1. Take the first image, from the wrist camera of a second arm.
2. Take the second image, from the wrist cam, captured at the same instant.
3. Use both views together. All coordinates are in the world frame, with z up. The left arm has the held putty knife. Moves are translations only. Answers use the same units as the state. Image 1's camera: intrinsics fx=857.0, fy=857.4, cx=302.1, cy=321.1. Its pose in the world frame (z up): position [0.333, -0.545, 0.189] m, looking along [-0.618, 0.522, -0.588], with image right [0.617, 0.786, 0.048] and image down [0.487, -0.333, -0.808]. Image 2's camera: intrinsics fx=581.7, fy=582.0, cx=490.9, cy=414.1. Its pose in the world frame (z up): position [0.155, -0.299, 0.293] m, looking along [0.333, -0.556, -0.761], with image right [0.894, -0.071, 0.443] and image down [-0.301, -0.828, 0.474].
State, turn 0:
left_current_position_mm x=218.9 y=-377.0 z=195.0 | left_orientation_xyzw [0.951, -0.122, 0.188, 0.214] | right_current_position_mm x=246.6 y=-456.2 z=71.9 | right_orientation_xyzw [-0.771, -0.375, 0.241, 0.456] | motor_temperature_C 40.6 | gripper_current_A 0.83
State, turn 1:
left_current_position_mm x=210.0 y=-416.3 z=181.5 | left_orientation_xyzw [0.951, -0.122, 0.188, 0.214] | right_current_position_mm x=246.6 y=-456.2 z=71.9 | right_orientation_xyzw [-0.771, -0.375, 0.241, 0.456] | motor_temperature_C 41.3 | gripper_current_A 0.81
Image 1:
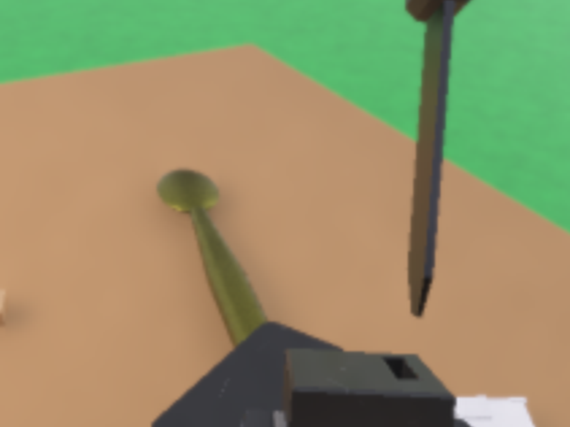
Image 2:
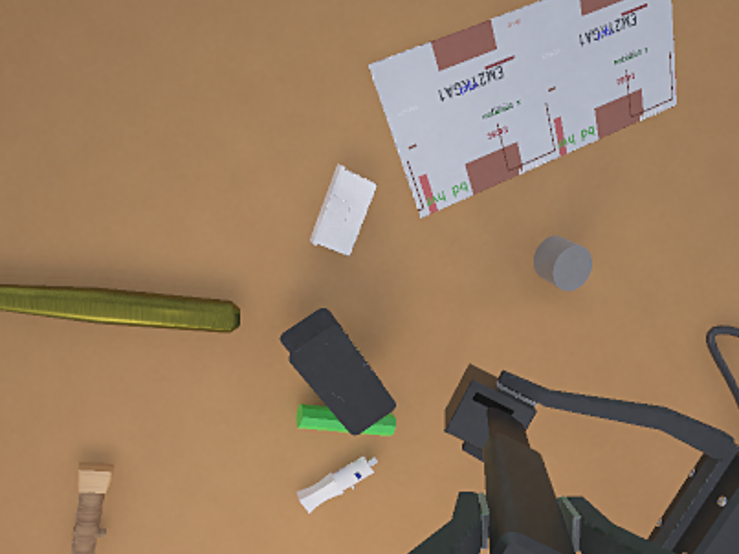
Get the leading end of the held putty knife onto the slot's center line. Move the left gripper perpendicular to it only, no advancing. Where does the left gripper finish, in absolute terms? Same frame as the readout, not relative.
x=206.4 y=-415.5 z=179.9
